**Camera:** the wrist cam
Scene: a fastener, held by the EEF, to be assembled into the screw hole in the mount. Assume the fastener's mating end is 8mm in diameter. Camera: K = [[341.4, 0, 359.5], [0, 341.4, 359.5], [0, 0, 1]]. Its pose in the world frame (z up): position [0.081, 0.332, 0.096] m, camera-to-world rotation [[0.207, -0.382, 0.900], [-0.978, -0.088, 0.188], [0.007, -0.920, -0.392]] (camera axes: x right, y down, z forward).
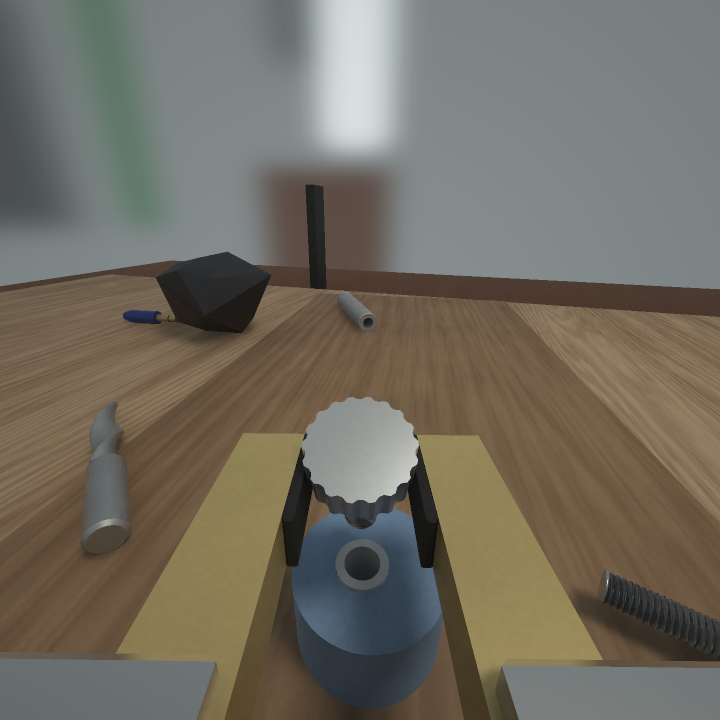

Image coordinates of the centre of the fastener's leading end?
(361, 511)
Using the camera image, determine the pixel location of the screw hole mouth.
(362, 562)
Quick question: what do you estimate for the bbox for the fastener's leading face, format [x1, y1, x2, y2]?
[344, 495, 377, 529]
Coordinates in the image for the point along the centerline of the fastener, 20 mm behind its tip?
(360, 475)
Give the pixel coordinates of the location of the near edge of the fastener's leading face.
(360, 529)
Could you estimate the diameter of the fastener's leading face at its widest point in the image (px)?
34
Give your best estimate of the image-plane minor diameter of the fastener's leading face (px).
33
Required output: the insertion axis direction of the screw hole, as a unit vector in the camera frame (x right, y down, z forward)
[-0.01, 0.92, 0.39]
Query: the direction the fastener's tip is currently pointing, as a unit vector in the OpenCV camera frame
[0.01, 0.67, 0.74]
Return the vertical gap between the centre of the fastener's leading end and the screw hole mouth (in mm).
11.3
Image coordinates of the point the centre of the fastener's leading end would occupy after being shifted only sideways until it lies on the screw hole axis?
(362, 527)
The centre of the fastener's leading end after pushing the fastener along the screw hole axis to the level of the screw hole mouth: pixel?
(360, 545)
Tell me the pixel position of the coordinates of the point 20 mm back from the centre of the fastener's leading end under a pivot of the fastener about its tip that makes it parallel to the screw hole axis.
(361, 441)
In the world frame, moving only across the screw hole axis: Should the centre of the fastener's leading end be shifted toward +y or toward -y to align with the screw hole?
-y
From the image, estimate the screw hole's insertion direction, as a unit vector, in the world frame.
[0.00, 0.00, -1.00]
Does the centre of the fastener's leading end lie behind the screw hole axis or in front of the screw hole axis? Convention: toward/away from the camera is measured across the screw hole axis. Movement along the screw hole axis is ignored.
Behind
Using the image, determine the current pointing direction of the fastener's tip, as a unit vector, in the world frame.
[0.41, 0.07, -0.91]
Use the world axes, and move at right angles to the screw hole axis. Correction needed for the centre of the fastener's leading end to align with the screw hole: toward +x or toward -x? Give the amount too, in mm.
4.3 mm -x
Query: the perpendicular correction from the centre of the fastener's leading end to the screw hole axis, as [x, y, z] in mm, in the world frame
[-4.3, -1.3, 0.0]
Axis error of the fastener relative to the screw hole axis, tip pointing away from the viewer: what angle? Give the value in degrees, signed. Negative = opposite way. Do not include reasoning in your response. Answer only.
25
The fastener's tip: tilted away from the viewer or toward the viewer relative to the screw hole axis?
Away
